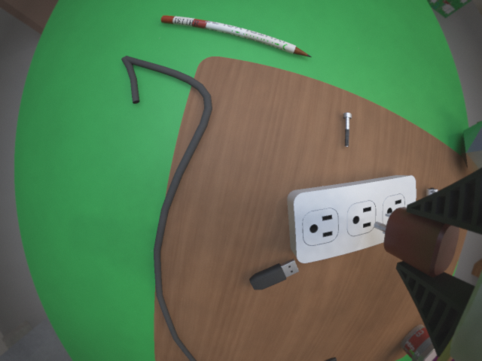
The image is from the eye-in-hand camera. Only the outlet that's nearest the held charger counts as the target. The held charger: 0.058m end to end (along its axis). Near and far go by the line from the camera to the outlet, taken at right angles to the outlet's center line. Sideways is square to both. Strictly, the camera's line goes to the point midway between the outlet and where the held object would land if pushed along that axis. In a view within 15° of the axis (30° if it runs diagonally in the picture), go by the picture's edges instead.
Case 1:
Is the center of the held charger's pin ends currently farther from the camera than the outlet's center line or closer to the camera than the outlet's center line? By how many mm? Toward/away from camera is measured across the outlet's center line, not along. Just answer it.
farther, 3 mm
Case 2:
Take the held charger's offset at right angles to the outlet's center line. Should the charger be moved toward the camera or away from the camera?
toward the camera
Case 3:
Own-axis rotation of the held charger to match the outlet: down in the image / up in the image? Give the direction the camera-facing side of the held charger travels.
down
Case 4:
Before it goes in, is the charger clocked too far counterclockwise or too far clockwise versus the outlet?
clockwise
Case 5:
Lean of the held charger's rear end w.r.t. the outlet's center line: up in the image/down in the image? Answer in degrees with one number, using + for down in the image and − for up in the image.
0
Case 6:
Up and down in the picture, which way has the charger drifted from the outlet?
Up
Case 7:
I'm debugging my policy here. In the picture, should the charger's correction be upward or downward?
Downward
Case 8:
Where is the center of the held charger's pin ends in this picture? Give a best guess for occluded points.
(381, 223)
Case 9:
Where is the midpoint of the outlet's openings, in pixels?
(362, 218)
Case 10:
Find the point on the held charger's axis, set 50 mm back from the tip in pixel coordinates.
(436, 245)
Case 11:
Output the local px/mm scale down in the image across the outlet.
1.3
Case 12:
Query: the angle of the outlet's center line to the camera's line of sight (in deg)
38°
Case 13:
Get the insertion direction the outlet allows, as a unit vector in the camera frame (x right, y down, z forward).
[-0.01, -0.05, 1.00]
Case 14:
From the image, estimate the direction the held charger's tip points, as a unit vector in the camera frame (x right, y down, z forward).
[-0.05, -0.07, 1.00]
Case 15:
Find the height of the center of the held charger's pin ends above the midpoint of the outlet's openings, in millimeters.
21 mm
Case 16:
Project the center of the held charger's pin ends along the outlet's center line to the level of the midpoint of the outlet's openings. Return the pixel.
(365, 217)
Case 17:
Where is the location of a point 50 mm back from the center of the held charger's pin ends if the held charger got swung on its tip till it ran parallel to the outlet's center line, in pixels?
(435, 244)
